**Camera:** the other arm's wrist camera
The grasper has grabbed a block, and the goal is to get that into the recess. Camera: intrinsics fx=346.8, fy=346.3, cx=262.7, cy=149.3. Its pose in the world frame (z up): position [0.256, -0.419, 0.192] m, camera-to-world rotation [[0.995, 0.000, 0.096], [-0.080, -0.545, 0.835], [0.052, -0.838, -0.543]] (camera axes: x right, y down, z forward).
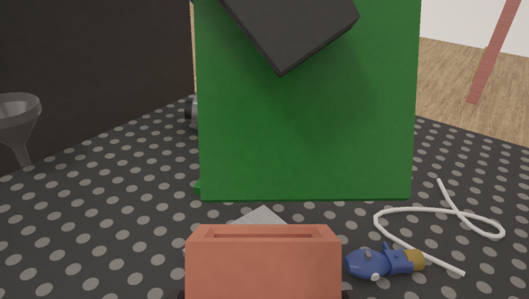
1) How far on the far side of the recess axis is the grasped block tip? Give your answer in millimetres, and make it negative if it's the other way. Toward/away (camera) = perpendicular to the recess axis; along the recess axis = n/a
-57.3
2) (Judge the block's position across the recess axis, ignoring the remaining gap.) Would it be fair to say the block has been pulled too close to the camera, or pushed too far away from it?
pulled
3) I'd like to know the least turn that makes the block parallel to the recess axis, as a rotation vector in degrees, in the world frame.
[-9, 1, -1]
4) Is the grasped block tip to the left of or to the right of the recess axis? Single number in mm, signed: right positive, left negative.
8.8
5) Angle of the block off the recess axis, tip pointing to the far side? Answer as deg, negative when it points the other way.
9
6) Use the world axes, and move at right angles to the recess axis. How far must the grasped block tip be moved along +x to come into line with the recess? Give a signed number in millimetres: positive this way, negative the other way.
-1.1
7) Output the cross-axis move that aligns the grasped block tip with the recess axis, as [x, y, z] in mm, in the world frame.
[-1.1, 48.5, -31.8]
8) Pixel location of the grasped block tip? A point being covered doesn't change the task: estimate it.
[301, 193]
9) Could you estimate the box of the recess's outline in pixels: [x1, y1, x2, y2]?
[210, 228, 316, 236]
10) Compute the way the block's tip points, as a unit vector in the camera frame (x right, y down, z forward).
[0.01, 0.99, 0.15]
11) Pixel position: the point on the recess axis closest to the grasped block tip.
[263, 172]
